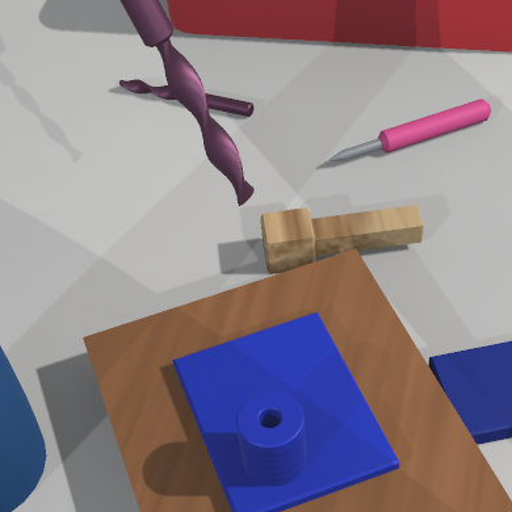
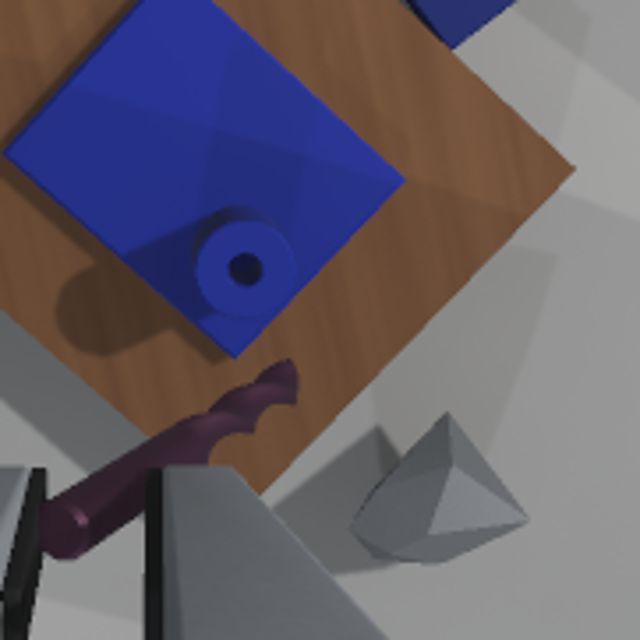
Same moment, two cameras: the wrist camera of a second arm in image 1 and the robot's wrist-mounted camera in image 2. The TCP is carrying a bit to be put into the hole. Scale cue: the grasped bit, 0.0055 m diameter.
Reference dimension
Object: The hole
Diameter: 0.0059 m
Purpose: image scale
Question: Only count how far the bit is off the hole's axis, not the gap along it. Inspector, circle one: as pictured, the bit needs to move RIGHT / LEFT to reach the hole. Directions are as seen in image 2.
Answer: Left
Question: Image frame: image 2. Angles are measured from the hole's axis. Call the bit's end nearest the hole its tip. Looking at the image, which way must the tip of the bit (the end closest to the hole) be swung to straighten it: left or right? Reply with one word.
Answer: left
